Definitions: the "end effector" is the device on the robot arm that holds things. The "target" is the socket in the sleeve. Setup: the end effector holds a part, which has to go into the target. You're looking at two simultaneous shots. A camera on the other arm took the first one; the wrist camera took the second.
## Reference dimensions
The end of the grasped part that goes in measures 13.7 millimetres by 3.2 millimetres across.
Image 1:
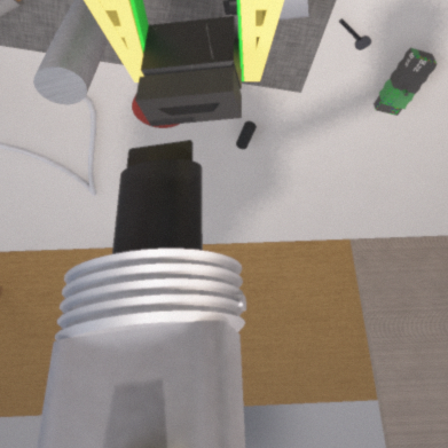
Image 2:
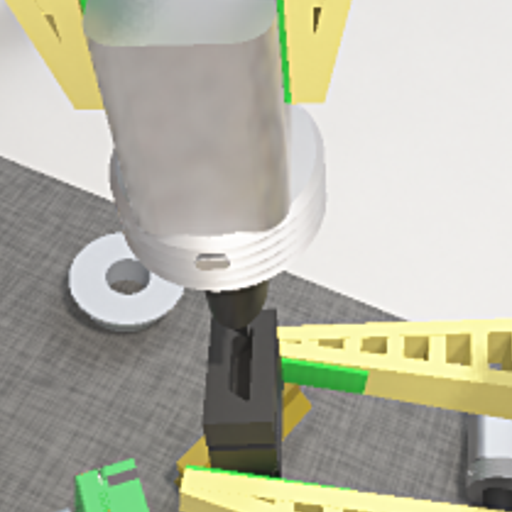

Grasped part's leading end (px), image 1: [162, 147]
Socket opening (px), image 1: [190, 109]
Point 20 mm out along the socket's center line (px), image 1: [183, 194]
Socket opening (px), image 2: [240, 363]
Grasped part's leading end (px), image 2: [240, 302]
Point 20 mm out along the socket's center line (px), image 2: [229, 287]
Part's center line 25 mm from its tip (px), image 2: [225, 204]
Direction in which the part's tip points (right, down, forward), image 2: [0.00, 0.69, 0.72]
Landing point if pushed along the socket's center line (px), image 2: [245, 336]
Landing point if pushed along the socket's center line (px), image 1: [166, 110]

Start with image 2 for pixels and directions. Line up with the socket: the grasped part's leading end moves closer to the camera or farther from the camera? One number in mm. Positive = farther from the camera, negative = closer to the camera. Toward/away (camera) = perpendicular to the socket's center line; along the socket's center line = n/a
-5.0

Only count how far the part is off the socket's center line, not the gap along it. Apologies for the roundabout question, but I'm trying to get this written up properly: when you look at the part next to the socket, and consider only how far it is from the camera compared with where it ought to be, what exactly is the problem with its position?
It's too far from the camera

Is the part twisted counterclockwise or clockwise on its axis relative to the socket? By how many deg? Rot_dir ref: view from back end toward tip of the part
0°

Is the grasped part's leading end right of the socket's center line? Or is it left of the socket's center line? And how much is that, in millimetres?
1.4 mm right

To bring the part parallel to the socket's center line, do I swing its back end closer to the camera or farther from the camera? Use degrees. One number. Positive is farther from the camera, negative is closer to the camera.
3

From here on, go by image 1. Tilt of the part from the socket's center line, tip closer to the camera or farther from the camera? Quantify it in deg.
1° farther

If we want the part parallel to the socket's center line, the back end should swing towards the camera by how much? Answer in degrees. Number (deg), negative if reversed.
-1
